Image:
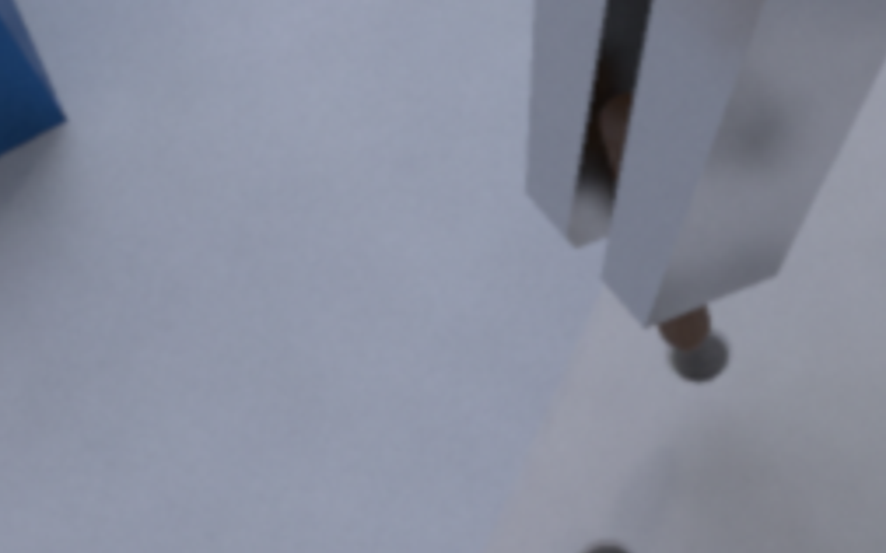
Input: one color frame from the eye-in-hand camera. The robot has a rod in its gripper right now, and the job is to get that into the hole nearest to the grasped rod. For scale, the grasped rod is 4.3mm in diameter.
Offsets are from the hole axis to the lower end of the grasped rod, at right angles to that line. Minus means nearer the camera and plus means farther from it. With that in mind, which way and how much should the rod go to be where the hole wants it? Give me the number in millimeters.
+2.4 mm
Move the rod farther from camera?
Yes
